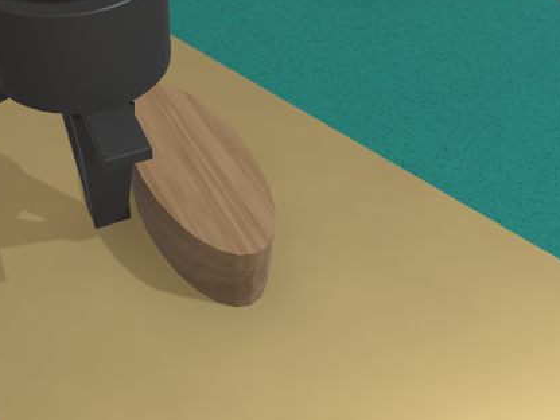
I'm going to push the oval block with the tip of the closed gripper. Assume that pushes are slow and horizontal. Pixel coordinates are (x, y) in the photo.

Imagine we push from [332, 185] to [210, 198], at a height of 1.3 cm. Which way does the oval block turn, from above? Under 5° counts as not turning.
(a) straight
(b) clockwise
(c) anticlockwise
a
